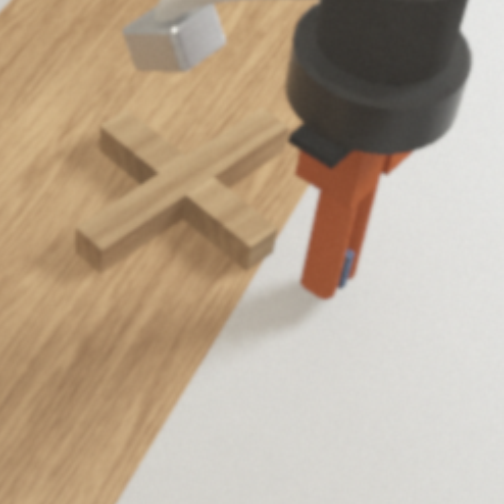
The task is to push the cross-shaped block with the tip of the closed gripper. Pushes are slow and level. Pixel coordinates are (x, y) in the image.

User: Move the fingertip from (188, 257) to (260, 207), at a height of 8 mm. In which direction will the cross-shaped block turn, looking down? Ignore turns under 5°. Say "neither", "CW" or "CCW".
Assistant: CCW
